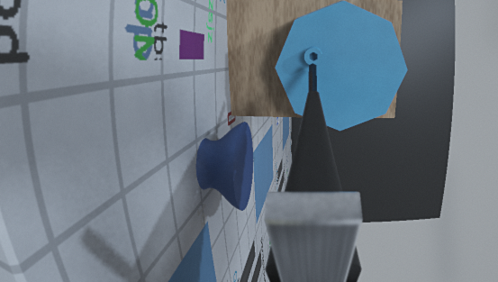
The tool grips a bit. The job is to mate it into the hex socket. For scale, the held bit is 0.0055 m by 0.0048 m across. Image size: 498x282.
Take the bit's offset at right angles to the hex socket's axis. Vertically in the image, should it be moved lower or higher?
Higher

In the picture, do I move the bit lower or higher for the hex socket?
Move it higher in the picture.

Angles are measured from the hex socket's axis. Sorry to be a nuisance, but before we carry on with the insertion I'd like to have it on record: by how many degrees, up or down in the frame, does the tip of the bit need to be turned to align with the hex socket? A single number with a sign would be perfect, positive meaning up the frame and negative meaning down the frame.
-21.5°
